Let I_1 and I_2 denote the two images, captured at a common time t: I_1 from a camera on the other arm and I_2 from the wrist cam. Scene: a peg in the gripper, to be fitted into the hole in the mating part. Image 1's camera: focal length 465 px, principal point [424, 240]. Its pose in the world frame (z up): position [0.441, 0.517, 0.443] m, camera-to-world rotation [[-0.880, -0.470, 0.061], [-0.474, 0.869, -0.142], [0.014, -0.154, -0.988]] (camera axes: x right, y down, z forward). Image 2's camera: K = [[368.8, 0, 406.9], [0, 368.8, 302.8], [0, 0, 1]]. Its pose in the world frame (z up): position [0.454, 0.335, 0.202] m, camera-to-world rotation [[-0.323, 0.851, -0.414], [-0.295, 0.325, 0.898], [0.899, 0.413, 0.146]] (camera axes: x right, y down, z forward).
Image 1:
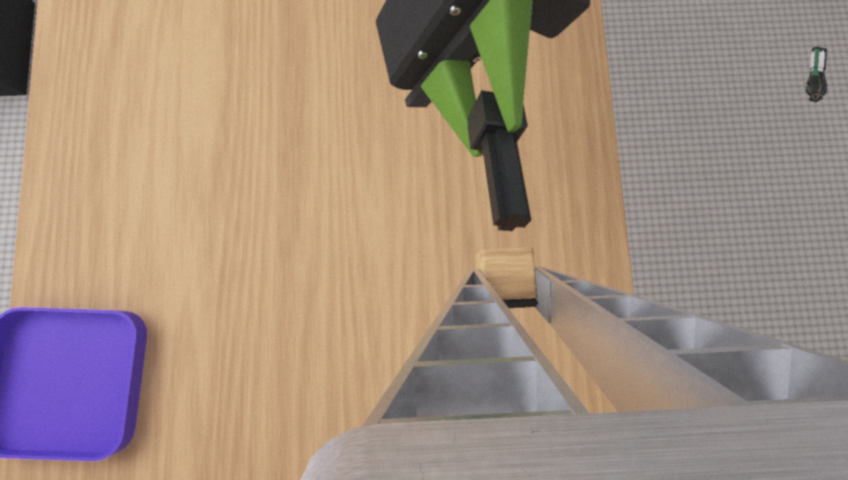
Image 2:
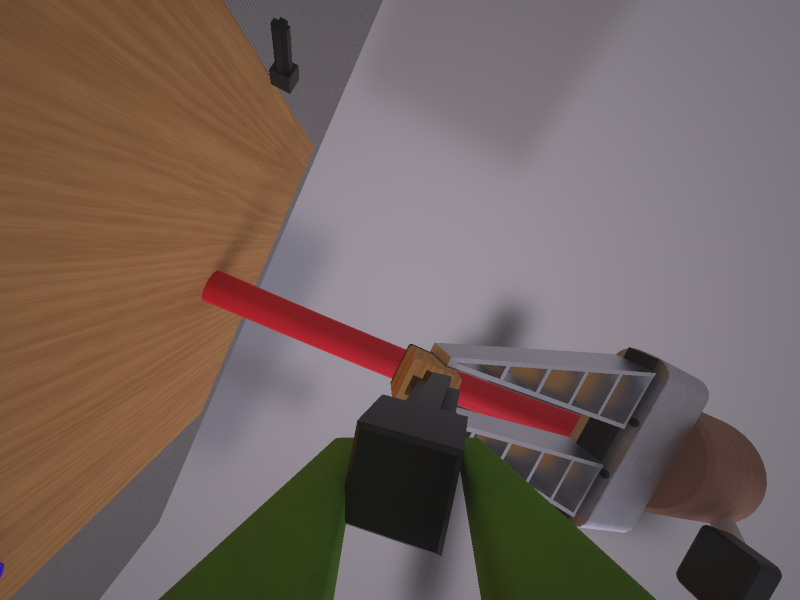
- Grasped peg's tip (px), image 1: [512, 222]
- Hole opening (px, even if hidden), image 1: [502, 252]
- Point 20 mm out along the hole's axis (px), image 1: [499, 206]
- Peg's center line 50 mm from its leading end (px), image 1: [497, 132]
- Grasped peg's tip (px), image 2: [438, 394]
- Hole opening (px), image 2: [427, 392]
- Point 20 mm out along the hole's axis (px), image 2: [434, 415]
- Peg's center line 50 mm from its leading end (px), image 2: [413, 453]
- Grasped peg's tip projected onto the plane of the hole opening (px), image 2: [433, 381]
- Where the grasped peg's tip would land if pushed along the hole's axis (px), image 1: [514, 251]

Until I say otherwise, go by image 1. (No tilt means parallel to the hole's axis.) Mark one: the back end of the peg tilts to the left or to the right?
left

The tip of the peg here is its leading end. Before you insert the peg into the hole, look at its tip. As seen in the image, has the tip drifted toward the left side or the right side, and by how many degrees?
The right side, 4 degrees

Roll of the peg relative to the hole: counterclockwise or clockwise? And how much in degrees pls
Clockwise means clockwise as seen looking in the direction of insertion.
Counterclockwise, 15°

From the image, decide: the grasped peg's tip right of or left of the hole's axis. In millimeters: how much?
Right, 4.9 mm

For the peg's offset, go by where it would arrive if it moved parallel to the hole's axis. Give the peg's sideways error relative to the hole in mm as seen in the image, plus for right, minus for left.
+4.9 mm

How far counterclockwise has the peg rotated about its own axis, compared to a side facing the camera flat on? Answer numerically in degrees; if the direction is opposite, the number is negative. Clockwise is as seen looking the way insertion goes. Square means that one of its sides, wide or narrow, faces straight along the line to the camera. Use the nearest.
28

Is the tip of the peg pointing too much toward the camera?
Yes

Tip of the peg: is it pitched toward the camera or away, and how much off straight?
Toward, 17°

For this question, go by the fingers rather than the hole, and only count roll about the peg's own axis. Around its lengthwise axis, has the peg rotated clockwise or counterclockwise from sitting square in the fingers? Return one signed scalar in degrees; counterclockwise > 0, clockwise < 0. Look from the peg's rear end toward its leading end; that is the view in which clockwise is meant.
-11
